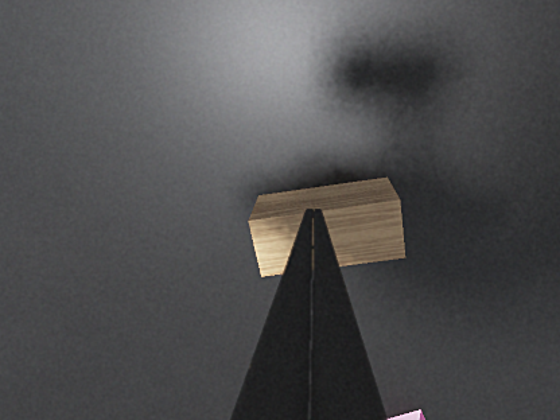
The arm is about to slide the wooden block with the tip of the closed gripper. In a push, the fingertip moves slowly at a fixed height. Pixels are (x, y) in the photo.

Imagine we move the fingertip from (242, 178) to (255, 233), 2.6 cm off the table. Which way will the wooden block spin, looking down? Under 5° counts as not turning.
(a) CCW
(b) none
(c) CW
a
